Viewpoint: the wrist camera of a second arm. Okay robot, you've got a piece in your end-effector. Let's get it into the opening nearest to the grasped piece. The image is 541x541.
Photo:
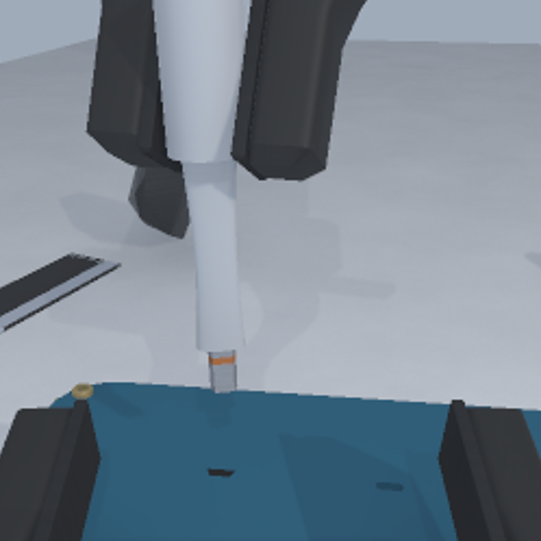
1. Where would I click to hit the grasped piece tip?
[224, 390]

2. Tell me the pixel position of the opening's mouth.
[220, 472]

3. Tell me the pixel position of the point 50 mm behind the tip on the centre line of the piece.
[201, 45]

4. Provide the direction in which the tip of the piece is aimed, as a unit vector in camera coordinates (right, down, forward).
[0.03, 0.87, 0.49]

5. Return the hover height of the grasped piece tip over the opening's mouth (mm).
16.6 mm

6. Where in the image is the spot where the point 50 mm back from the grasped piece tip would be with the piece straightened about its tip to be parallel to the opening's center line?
[212, 45]

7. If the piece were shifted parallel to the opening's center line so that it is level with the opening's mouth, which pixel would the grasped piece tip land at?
[227, 473]

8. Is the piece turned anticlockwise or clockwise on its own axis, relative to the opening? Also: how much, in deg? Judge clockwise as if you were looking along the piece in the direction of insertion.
Hard to tell from this view: probably between 12° clockwise and 20° anticlockwise. I'd look again from closer, or from another side.

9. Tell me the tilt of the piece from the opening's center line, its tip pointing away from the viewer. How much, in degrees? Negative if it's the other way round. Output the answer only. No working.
0

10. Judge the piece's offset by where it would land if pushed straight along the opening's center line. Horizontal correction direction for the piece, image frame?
left

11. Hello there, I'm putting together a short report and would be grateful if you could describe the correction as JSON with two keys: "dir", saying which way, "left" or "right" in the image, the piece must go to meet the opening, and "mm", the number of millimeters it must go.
{"dir": "left", "mm": 1.2}
